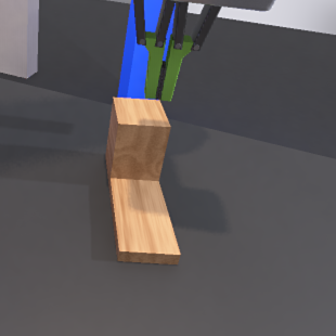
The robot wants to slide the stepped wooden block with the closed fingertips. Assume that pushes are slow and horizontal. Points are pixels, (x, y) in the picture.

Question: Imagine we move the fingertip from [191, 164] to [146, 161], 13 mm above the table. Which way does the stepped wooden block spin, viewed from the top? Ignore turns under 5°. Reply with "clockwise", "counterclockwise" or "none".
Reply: counterclockwise
